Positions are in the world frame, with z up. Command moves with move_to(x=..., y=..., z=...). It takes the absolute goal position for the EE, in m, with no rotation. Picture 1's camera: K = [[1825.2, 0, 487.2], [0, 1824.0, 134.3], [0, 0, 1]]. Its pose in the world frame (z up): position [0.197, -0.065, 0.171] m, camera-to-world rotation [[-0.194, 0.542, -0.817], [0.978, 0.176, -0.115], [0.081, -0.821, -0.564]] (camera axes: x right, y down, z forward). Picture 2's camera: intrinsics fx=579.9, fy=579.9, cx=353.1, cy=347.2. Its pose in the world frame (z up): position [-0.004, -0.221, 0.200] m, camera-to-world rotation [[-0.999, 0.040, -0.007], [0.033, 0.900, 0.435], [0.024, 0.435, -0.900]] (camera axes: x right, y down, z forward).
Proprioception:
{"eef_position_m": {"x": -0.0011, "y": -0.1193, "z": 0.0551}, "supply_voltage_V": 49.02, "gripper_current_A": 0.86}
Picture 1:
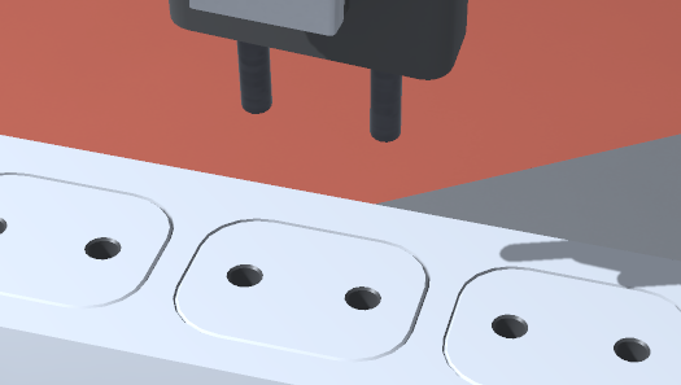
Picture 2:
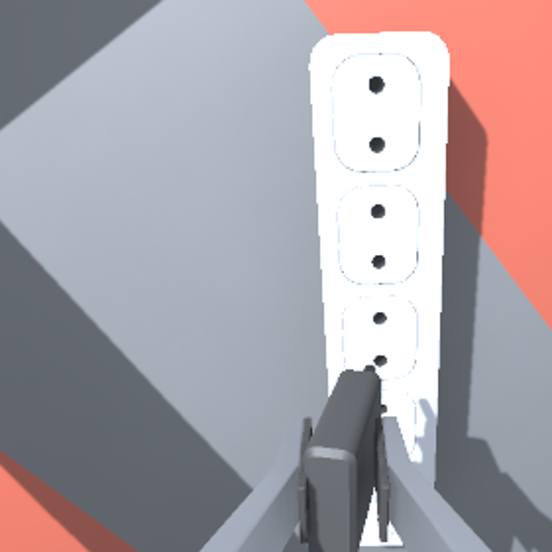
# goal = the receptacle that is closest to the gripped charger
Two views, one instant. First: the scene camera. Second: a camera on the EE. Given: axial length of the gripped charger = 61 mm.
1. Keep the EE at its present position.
move_to(x=-0.0011, y=-0.1193, z=0.0551)
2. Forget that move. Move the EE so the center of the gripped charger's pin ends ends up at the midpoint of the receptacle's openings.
move_to(x=-0.0069, y=-0.1226, z=0.0191)
